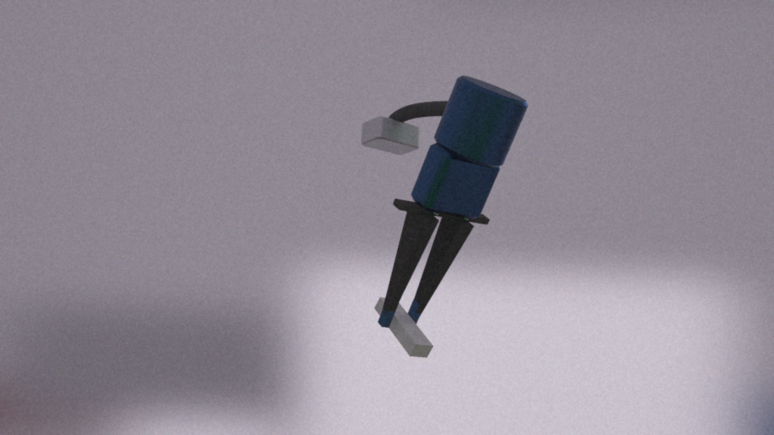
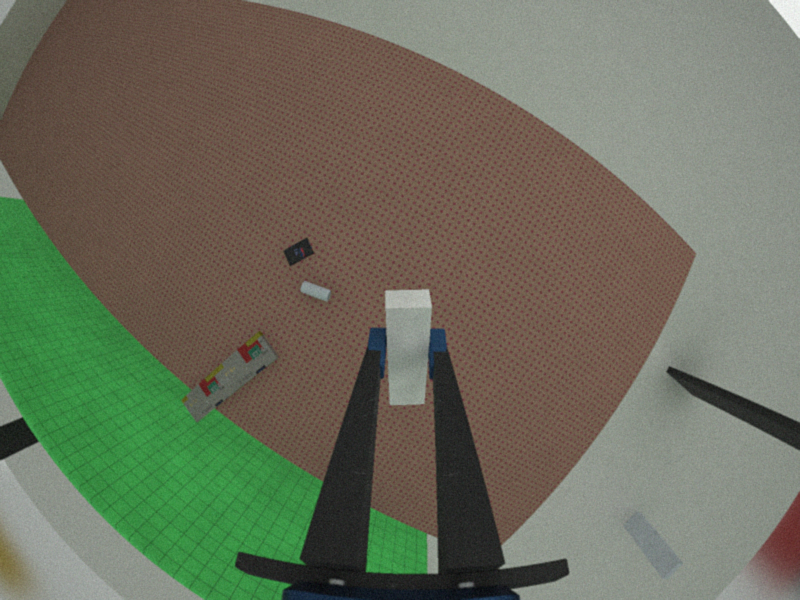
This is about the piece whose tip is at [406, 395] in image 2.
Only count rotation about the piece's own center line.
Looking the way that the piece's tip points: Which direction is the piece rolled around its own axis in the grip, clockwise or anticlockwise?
Anticlockwise
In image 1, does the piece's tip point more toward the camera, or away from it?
Toward
